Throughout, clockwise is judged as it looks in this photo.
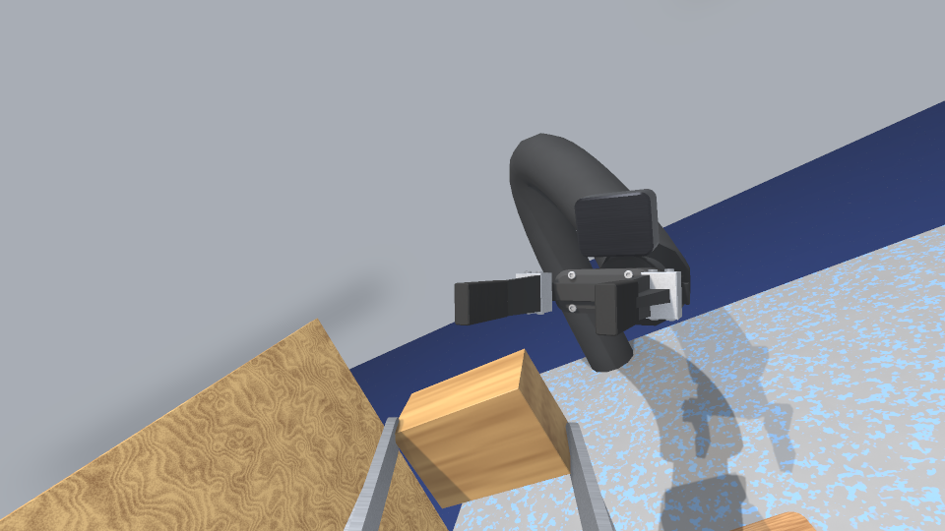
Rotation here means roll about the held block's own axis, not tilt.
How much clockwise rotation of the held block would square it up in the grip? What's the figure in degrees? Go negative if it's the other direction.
31
